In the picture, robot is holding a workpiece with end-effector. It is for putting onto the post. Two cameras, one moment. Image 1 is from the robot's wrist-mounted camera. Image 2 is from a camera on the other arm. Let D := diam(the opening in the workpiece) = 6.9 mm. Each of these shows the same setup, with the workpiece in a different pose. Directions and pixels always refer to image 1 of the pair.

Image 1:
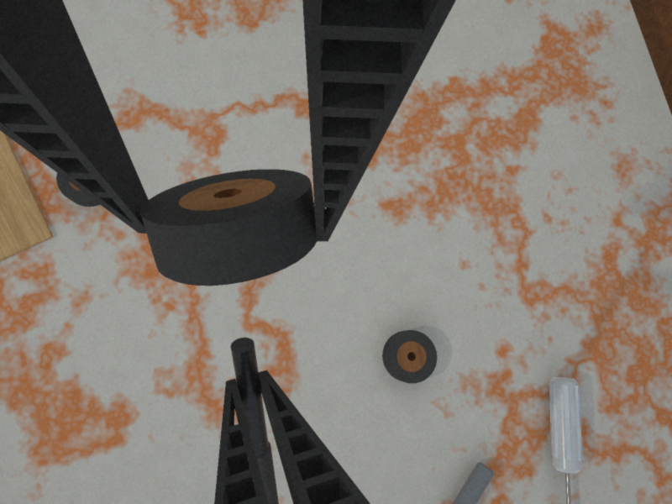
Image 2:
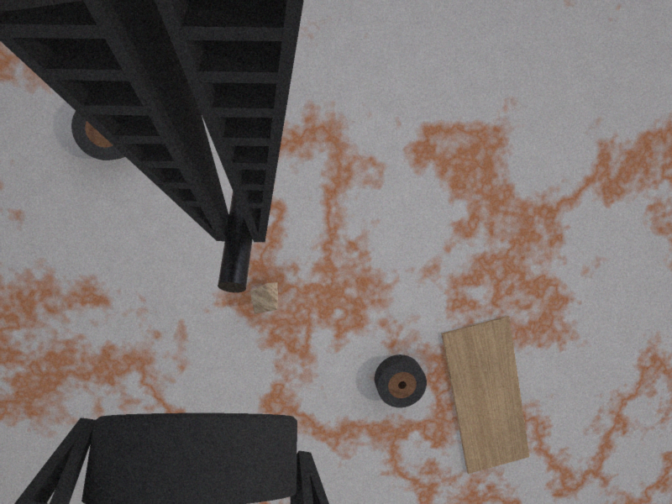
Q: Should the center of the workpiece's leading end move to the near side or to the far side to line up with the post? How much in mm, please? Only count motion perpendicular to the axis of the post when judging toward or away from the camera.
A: Near side, 2.9 mm
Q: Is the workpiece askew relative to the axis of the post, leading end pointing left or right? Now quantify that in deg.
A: Right, 3°
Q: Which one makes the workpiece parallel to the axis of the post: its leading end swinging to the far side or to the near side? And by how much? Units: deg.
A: Far side, 6°
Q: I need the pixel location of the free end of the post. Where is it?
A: [242, 344]

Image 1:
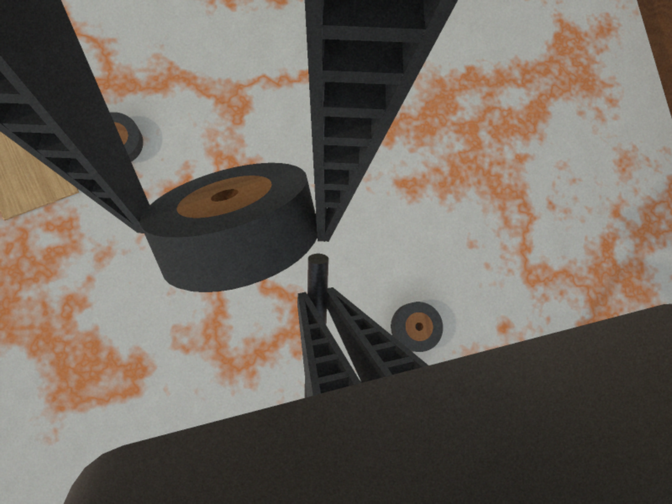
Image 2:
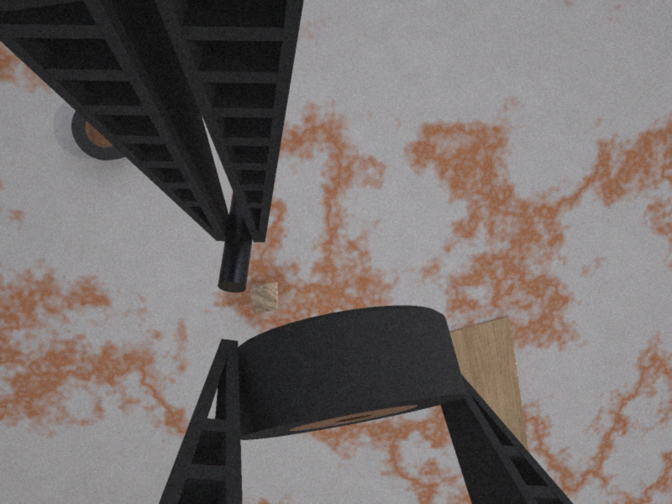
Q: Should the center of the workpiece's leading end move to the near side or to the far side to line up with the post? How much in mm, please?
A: Far side, 20.0 mm
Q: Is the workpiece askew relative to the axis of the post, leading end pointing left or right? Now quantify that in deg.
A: Right, 13°
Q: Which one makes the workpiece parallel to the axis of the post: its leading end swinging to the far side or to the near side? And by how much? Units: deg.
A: Far side, 1°
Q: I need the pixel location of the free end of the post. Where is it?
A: [318, 258]

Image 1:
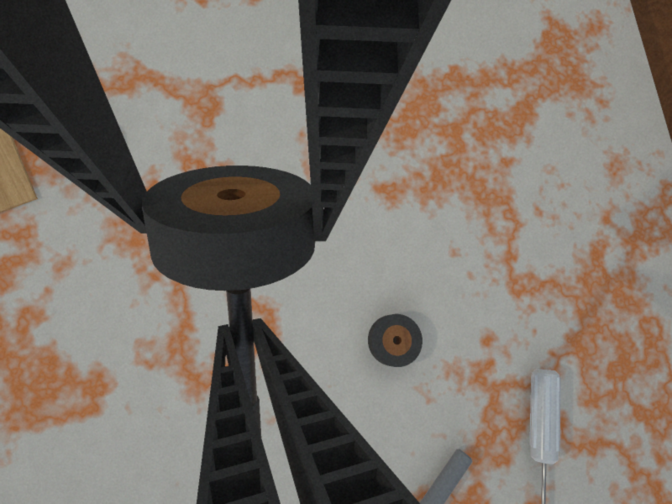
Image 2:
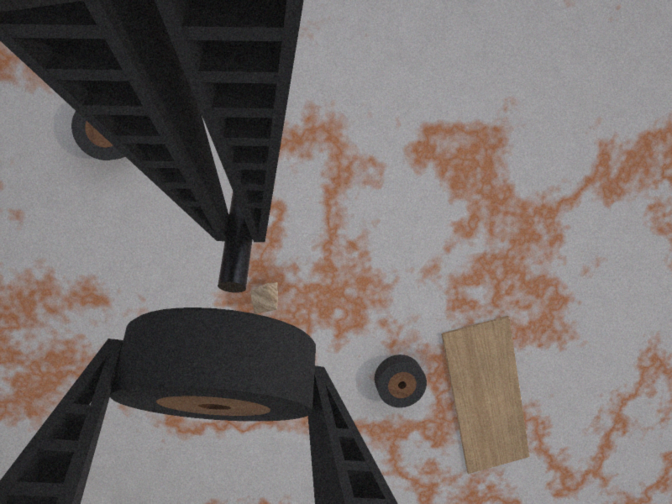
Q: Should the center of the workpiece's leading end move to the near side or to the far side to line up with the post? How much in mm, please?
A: 0.0 mm
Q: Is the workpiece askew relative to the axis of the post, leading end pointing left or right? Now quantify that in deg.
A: 0°
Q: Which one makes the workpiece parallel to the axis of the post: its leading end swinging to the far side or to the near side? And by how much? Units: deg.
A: 0°
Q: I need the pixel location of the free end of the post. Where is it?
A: [238, 287]

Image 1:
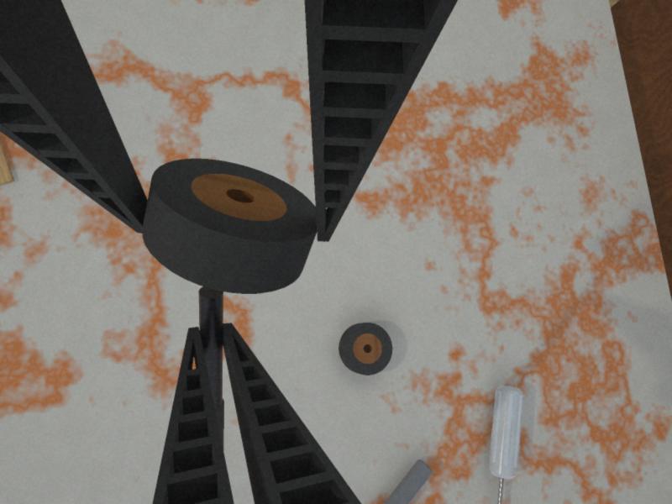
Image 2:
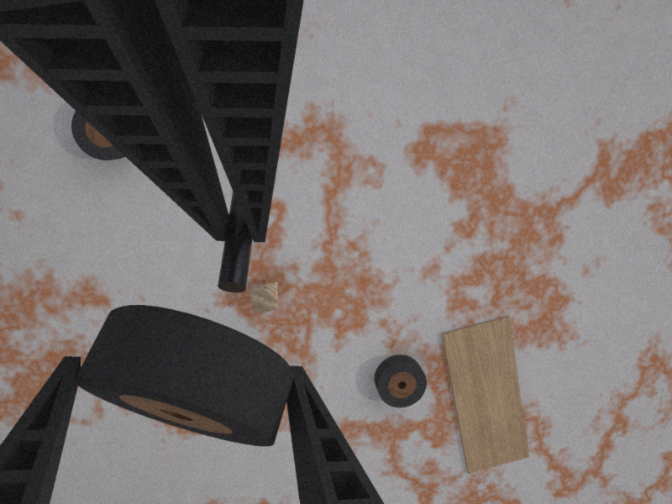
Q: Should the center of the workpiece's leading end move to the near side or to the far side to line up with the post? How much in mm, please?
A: Far side, 1.6 mm
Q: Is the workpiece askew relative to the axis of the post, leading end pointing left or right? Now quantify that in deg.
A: Left, 12°
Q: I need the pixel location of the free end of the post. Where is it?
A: [211, 291]

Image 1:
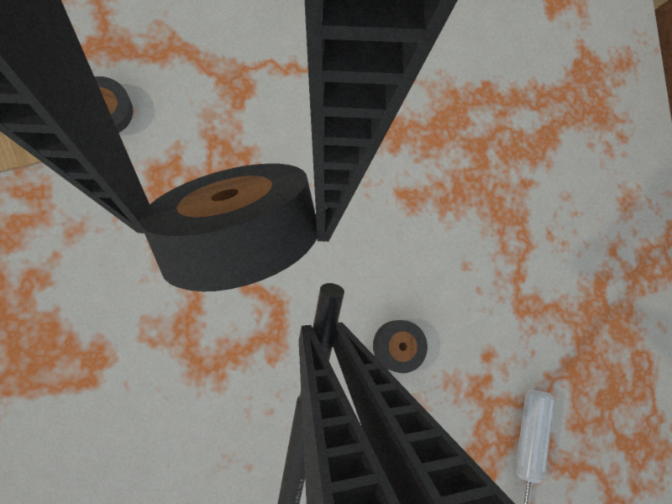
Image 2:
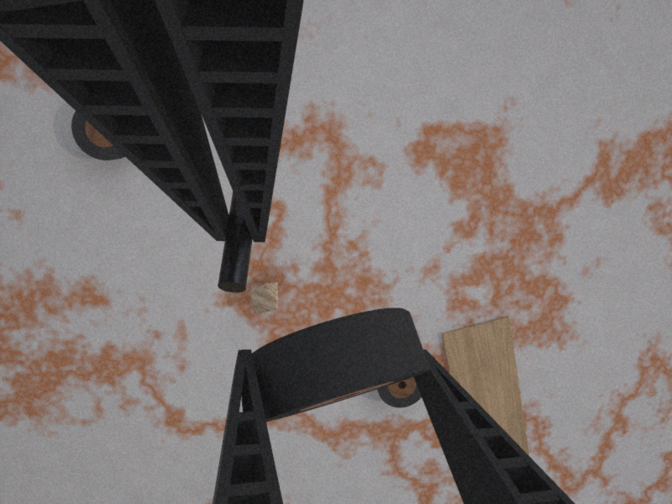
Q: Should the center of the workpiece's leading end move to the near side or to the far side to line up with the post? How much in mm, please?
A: Near side, 2.2 mm
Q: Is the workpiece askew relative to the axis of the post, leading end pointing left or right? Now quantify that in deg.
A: Right, 20°
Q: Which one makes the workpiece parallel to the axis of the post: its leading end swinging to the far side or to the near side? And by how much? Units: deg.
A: Far side, 2°
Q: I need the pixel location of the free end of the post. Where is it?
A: [332, 290]
